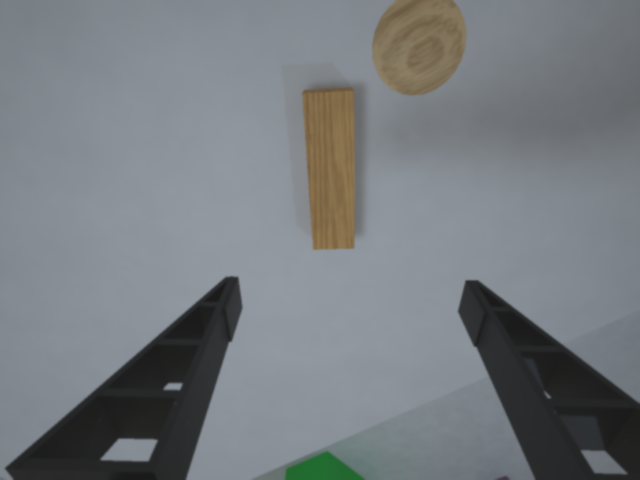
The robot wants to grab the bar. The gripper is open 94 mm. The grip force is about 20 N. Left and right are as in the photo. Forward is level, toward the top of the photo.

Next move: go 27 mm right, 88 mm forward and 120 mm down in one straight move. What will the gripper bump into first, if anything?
Nothing
